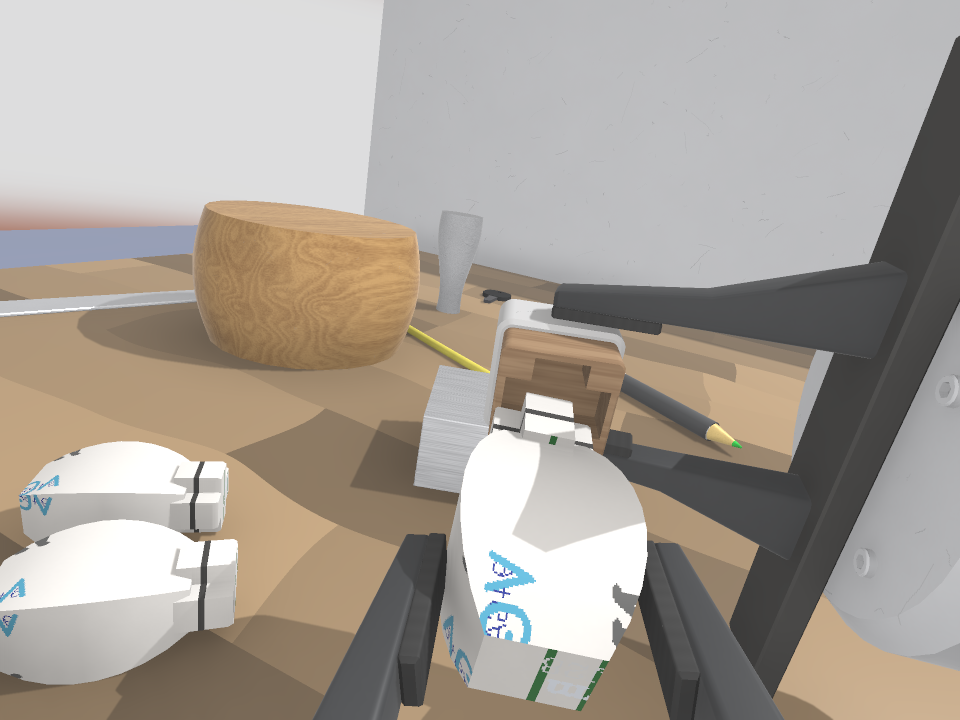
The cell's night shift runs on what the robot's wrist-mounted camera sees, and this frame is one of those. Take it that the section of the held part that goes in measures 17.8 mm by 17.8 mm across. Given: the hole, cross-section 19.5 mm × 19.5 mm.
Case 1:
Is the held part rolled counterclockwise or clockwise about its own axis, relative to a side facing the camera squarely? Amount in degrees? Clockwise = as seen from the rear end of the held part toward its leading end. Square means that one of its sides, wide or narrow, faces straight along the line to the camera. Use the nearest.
Clockwise, 13 deg
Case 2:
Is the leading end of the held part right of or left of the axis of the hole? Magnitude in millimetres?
Left, 3.1 mm
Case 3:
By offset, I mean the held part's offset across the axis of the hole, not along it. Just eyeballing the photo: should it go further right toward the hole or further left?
It should go further right.
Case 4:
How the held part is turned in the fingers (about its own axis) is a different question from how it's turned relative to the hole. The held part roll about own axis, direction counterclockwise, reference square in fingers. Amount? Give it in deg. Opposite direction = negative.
-12
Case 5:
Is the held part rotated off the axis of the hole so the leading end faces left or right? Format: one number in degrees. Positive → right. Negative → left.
1
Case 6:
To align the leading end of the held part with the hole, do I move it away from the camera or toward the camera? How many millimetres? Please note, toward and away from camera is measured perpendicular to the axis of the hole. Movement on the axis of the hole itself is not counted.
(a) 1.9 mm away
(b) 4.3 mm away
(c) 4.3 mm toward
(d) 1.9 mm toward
c
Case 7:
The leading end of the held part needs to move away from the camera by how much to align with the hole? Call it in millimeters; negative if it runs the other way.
-4.3
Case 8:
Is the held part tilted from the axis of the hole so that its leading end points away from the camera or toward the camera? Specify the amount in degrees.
Toward, 7 deg
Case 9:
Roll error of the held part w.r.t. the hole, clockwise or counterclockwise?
Clockwise
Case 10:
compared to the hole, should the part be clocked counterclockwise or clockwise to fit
counterclockwise
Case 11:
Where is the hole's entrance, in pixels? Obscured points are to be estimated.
(553, 408)
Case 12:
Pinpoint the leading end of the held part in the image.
(537, 432)
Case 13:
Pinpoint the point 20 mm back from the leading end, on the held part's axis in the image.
(536, 512)
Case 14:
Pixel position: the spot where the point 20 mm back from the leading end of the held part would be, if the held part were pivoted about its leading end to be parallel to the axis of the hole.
(539, 500)
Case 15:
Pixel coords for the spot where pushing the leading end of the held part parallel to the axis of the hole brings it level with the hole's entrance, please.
(537, 429)
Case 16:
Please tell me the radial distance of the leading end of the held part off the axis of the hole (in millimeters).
5.3 mm
